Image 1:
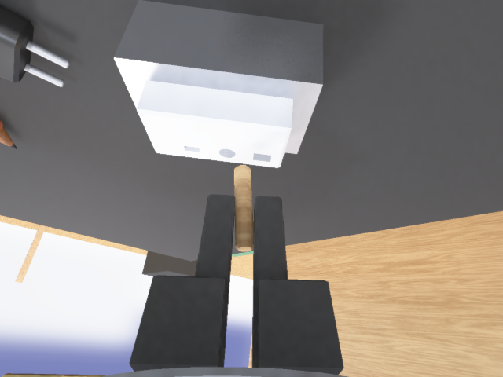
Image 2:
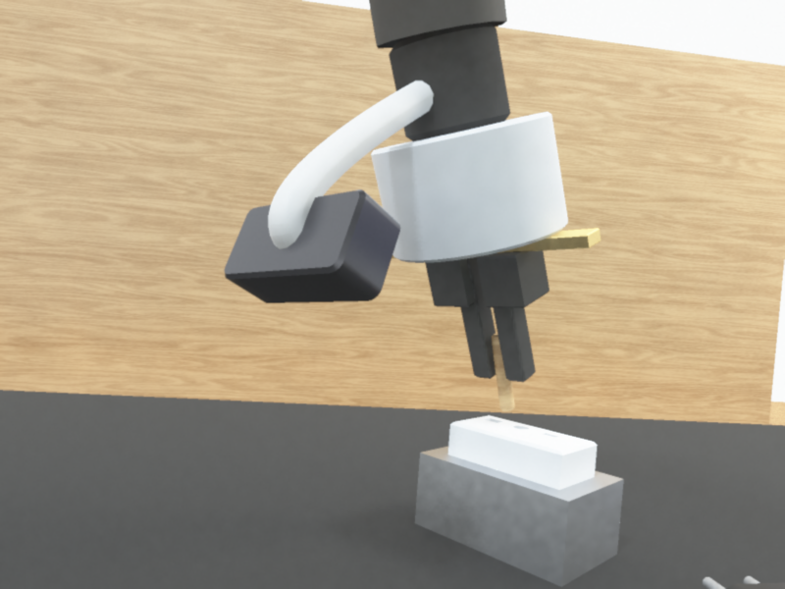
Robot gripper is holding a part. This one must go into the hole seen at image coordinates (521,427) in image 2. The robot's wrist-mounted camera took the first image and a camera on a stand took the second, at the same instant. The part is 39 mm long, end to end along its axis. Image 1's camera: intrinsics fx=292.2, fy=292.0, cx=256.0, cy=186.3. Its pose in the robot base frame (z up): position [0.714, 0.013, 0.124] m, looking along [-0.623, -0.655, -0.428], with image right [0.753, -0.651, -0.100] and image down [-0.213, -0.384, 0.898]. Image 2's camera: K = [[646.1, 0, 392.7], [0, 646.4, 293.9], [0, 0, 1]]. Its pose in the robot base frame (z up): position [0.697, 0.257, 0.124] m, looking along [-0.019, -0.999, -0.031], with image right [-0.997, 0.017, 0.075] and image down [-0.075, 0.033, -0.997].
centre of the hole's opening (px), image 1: [227, 153]
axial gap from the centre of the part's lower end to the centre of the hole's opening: 7.4 mm
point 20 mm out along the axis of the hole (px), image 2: [524, 387]
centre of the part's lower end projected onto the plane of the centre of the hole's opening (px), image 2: [506, 424]
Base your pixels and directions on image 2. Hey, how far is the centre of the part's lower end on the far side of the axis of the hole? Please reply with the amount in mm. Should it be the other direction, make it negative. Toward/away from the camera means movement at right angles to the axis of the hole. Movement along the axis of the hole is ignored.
3.6
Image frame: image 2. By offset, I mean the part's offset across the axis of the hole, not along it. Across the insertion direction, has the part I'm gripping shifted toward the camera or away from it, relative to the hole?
It has shifted away from the camera.
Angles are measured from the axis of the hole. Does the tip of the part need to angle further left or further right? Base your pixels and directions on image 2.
Further left
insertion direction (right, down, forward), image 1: [0.10, -0.90, 0.43]
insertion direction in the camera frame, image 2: [-0.08, 1.00, 0.03]
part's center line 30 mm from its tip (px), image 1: [244, 228]
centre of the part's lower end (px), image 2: [507, 409]
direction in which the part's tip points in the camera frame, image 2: [0.13, 0.99, 0.04]
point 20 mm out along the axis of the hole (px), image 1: [220, 192]
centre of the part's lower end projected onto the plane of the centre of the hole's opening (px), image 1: [244, 154]
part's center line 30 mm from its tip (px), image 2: [500, 351]
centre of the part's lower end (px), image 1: [242, 168]
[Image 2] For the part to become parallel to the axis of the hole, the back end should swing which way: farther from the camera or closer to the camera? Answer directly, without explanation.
farther
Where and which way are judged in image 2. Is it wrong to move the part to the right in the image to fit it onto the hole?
No
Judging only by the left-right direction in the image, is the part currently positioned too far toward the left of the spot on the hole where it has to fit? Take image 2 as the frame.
Yes
